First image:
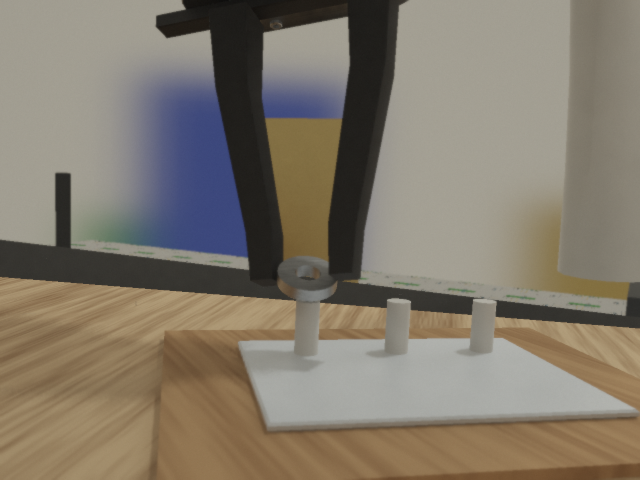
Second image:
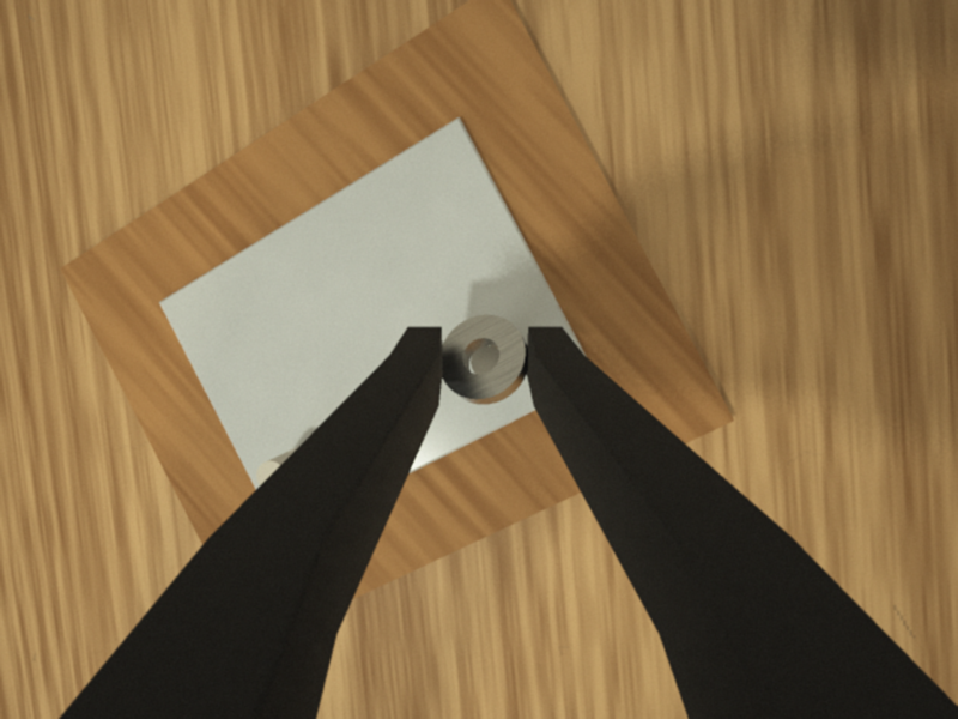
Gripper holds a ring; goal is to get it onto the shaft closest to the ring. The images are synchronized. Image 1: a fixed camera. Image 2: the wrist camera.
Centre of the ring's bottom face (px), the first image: (306, 283)
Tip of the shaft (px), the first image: (308, 300)
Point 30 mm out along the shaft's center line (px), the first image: (311, 213)
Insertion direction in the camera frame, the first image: [-0.04, 0.99, 0.12]
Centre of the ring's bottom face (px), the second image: (486, 362)
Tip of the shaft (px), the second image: (487, 362)
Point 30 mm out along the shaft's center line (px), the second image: (467, 372)
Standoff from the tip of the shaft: 6 mm
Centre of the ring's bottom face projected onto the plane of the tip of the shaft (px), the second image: (490, 361)
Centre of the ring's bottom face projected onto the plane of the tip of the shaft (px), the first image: (306, 300)
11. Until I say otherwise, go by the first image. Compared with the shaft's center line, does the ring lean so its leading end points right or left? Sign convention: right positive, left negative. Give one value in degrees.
-4
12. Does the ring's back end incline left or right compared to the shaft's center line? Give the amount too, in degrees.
Right, 4°
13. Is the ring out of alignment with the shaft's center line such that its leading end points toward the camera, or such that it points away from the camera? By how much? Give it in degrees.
Away, 26°
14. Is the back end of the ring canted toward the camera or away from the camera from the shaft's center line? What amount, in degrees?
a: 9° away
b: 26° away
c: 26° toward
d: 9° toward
c
